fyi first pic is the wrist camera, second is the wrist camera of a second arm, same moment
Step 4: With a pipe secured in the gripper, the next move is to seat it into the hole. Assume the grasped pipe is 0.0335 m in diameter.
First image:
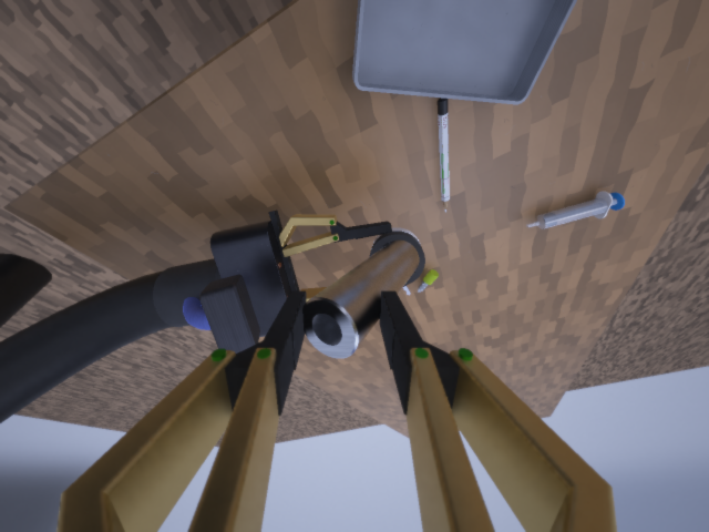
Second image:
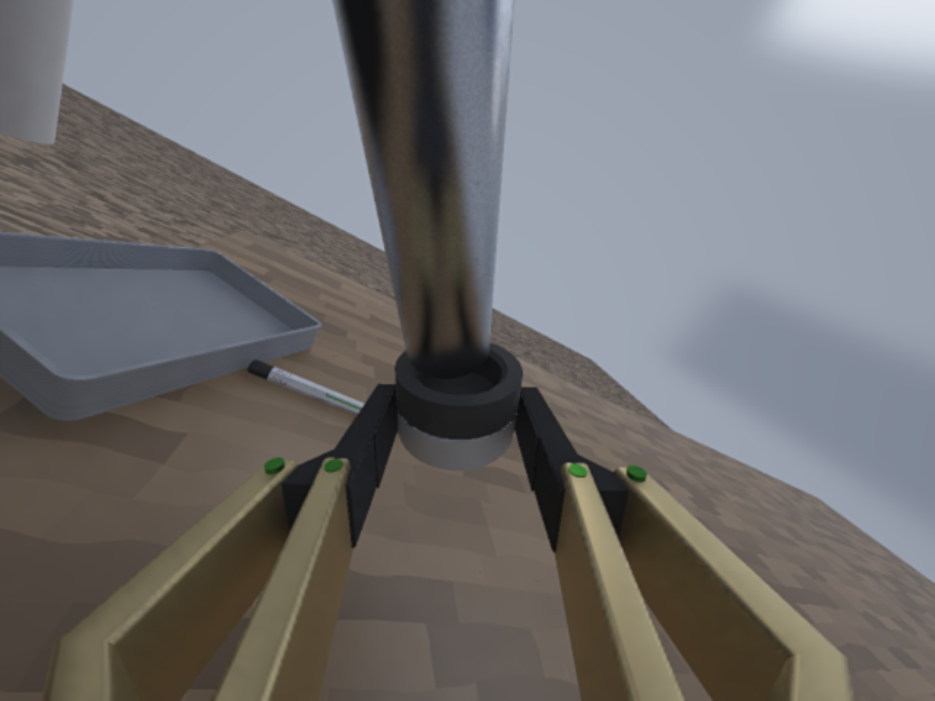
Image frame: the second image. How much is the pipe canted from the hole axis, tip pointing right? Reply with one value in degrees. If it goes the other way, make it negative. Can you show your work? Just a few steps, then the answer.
Tip at [447, 345]
50 mm back along its center line: [440, 228]
If it were straight, that would be at [451, 213]
The difference has a component of 9.5 px left
At about 3.22 px/mm, that's 9.5 / 3.22 = 3.0 mm
Its back end leans asin(3.0 / 50) = 3° that way, so its tip points right
So: 3
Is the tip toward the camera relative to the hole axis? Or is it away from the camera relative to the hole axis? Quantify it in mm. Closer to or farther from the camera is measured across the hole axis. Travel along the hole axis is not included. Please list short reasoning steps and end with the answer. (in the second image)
The second image: tip at [447, 345], hole at [459, 365]
The first image: tip at [400, 258], hole at [396, 261]
Let g be the gap along the axis, d the offset away from the second image's camera, and s the offset to the right in the second image
s ≈ -4.8 mm
In the second image it looks 7.7 mm out along the axis: 0.85 g + 0.53 d + 0.01 s = 7.7
In the first image it looks 3.3 mm across the axis (right is positive): 1.0 d + 0.09 s = 3.3
Solving: g = 6.8 mm, d = 3.7 mm
So: away, 3.7 mm
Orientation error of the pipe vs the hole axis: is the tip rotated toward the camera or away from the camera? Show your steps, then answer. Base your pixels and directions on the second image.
If it were straight, the pipe would be seen about 62° from end-on
It's seen about 43° from end-on
Its back end leans 62 - 43 = 19° toward the camera, so its tip points away from the camera
So: away
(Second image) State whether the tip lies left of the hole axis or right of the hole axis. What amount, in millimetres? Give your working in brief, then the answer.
Tip at [447, 345], hole at [459, 365]
Gap along the axis ≈ 6.9 mm
Pushed straight in, it lands at [447, 359]
Its miss has a component of 11.8 px left
Scale that way ≈ 2.45 px/mm
Offset = 11.8 / 2.45 = 4.8 mm
So: left, 4.8 mm
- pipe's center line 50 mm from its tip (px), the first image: [378, 279]
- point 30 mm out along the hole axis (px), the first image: [397, 273]
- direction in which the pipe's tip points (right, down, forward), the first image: [0.48, -0.28, 0.83]
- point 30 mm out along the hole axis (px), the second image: [462, 294]
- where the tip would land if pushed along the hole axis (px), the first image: [399, 255]
